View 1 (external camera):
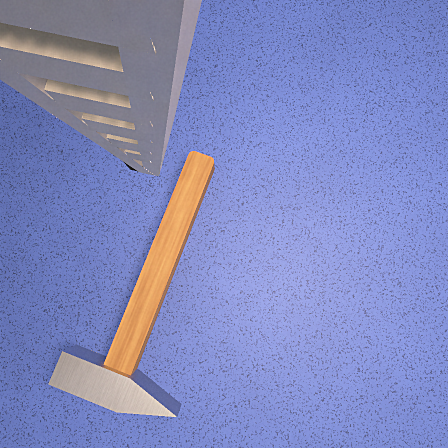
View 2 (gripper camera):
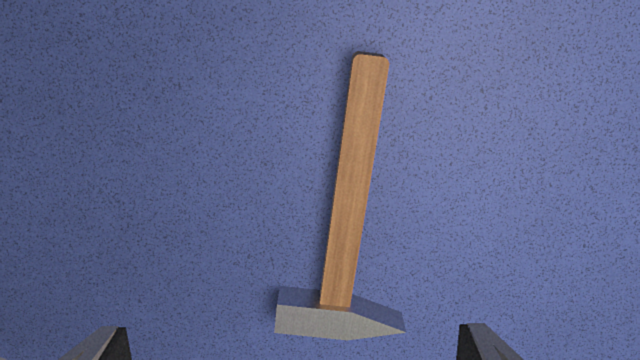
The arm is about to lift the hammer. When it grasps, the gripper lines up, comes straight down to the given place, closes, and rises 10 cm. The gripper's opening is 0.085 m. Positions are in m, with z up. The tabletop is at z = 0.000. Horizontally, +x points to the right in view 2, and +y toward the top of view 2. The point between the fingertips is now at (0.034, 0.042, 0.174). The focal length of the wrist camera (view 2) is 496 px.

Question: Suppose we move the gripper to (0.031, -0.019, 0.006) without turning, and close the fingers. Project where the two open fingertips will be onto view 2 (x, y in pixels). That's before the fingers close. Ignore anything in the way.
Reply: (239, 246) and (375, 244)

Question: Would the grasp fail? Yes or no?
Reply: No

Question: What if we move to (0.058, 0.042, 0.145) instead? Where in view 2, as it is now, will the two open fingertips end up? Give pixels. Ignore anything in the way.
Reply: (241, 285) and (511, 283)

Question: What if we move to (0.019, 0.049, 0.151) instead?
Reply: (108, 272) and (391, 269)

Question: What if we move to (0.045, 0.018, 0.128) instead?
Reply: (215, 316) and (449, 314)

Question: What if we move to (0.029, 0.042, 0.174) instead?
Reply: (112, 346) and (438, 344)

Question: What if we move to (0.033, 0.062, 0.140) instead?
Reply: (161, 218) and (434, 215)

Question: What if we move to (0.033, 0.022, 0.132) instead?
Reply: (180, 311) and (420, 309)
